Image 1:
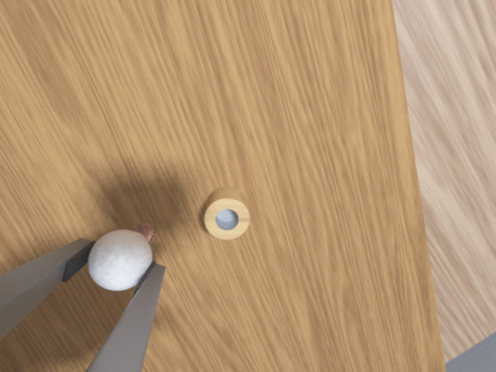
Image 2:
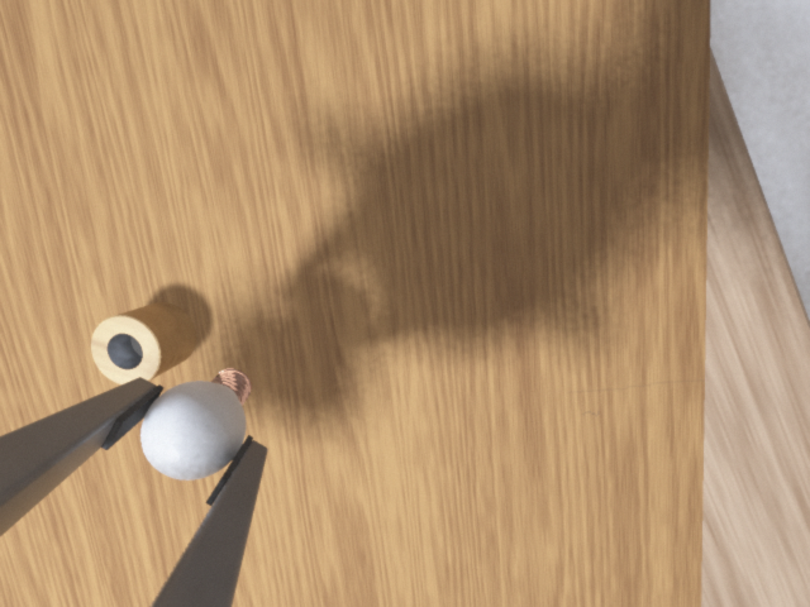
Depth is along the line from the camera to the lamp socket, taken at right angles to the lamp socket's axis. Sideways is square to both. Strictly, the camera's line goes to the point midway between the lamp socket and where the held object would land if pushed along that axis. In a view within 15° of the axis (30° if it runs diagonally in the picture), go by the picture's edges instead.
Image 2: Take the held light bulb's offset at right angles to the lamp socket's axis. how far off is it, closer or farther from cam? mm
closer, 33 mm
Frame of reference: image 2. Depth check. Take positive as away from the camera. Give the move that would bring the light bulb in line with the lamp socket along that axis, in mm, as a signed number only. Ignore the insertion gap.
+33
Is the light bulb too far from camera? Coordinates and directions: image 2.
No
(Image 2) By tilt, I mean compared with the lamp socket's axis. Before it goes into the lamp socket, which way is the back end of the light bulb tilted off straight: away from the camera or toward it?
The back end is tilted 3° toward the camera.
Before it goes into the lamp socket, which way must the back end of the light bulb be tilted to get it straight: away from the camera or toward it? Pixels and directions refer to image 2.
The back end must be tilted 3° away from the camera.
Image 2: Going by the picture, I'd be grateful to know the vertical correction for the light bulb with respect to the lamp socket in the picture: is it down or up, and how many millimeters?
Up, 27 mm
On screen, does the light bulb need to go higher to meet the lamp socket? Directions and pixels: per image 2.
Yes
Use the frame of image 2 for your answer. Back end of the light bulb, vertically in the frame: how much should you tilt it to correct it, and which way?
5°, up
